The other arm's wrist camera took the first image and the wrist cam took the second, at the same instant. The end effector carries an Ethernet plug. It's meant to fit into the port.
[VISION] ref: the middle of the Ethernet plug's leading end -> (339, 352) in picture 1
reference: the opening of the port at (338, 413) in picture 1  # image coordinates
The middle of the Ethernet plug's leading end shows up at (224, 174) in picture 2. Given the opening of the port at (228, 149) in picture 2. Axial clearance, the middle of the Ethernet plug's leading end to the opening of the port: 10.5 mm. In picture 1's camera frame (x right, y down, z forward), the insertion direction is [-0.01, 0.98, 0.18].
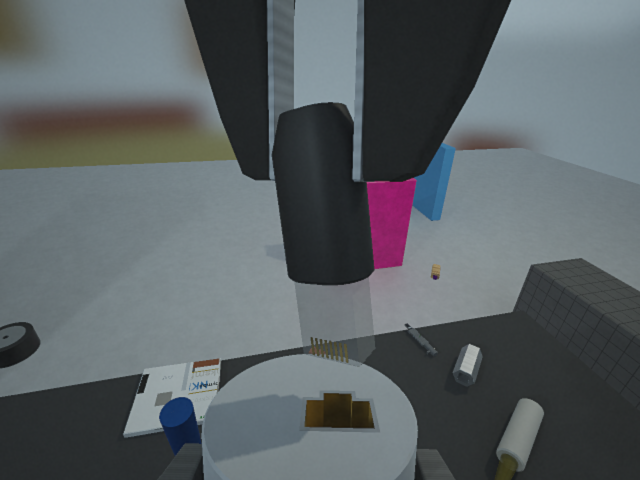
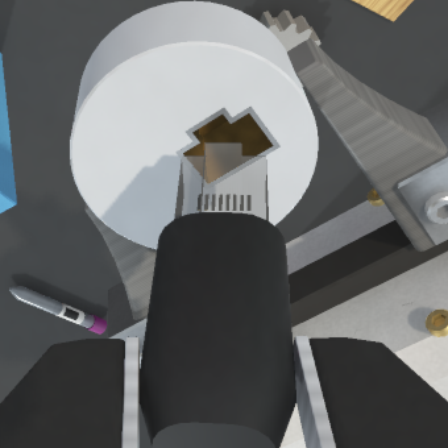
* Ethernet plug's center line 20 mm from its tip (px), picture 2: (220, 275)
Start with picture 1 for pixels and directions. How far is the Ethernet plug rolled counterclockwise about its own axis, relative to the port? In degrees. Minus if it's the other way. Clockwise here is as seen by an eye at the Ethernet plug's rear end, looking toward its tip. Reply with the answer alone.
-32.0
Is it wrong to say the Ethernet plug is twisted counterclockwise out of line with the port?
Yes
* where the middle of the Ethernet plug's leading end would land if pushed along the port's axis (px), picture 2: (218, 136)
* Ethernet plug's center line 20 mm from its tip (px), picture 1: (327, 247)
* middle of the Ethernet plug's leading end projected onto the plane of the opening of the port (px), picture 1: (338, 403)
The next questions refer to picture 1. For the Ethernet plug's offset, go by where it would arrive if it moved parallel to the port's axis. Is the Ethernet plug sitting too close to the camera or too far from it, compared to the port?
Too far
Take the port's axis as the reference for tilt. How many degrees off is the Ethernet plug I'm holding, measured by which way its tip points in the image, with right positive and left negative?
7.3°
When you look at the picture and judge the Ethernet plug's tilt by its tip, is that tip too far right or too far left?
The tip is too far right.
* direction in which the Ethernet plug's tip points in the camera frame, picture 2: [0.11, -0.58, 0.81]
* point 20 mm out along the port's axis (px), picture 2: (242, 228)
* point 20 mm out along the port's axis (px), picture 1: (341, 310)
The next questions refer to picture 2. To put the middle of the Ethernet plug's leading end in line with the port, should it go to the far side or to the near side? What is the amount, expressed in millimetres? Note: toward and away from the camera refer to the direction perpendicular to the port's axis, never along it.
2.6 mm to the far side
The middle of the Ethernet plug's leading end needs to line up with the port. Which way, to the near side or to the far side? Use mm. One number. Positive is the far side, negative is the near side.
+2.6
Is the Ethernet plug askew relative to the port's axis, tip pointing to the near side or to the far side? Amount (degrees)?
2.6° to the near side
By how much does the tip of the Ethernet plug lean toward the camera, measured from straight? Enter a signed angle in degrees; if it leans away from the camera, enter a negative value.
2.6°
